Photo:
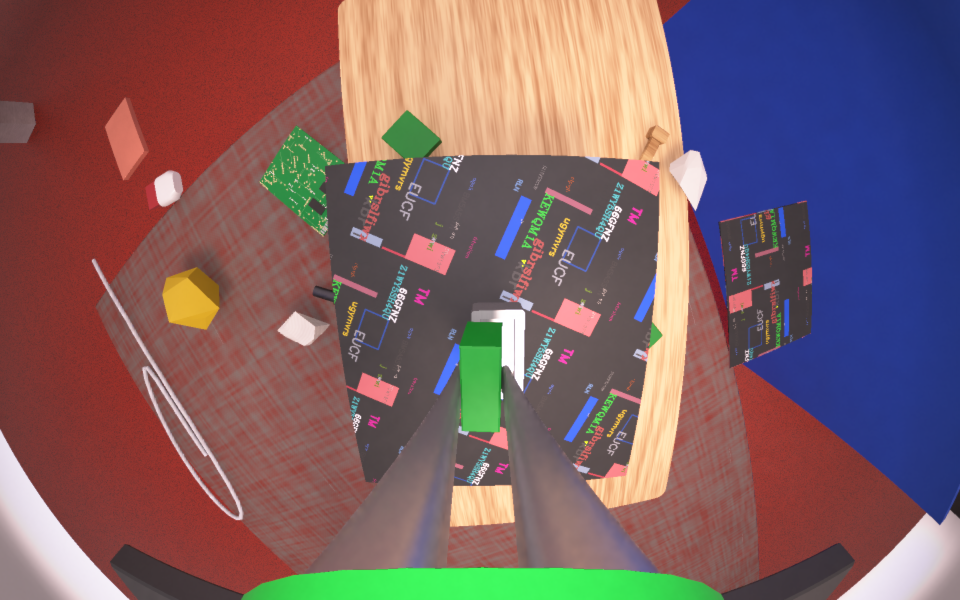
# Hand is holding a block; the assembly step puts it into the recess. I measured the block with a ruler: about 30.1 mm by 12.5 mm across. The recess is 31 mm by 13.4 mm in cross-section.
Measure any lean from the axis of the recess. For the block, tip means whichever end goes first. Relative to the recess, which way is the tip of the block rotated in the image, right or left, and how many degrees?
Right, 4 degrees
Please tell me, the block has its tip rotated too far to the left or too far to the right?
Too far to the right.
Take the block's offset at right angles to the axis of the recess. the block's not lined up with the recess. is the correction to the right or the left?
to the right
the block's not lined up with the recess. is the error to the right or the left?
to the left
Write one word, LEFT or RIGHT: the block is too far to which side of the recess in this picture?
LEFT
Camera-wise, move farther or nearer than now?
Farther
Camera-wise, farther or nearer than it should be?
Nearer
